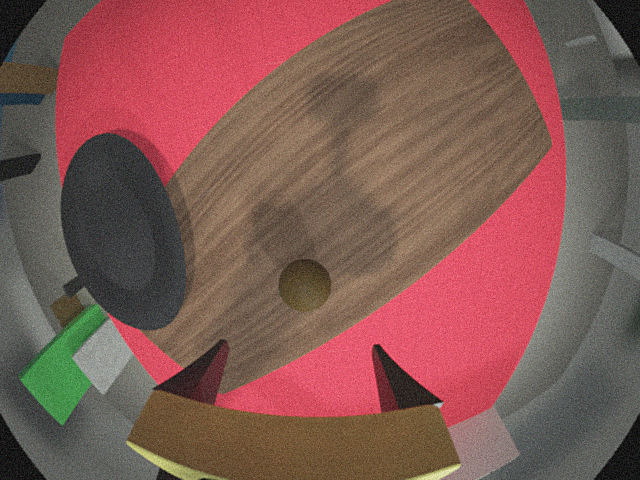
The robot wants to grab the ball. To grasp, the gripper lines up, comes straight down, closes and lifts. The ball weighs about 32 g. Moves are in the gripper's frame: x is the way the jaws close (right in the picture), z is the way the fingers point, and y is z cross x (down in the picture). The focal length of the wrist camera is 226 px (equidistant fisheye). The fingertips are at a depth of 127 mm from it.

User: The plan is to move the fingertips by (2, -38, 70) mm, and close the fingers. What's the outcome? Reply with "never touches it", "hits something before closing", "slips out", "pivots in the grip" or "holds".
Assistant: never touches it
